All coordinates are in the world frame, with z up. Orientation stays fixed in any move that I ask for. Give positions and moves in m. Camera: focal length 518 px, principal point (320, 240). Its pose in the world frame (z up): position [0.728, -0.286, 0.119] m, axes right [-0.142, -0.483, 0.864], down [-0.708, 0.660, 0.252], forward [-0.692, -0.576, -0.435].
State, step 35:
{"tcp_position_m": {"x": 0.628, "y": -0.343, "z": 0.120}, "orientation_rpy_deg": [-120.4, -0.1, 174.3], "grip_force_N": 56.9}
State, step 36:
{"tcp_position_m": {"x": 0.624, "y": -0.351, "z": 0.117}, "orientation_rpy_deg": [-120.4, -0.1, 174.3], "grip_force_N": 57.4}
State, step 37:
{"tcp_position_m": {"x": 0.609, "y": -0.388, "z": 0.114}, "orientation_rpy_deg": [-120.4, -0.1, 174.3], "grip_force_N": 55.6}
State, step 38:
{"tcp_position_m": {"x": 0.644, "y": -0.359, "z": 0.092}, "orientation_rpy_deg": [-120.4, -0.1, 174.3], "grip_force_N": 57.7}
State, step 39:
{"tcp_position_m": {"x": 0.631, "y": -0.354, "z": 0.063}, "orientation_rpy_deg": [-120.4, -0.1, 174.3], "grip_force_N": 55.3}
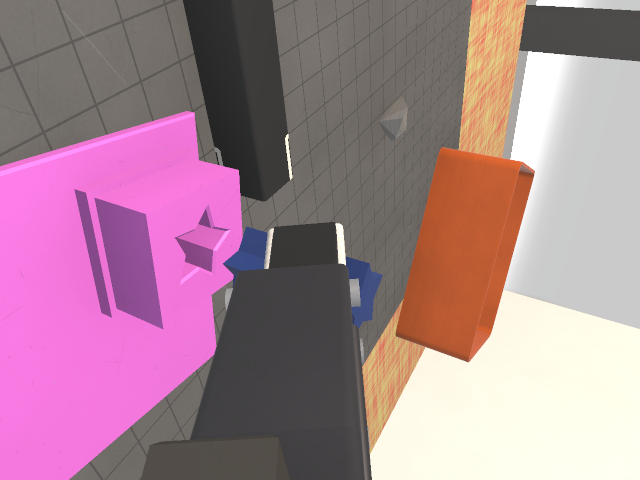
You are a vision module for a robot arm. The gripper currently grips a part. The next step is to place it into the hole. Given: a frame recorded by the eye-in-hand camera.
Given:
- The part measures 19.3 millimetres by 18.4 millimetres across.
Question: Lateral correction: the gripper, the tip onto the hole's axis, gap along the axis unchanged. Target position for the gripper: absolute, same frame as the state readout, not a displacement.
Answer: {"x": 0.631, "y": -0.354, "z": 0.063}
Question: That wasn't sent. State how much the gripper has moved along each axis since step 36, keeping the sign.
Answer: {"x": 0.007, "y": -0.003, "z": -0.054}
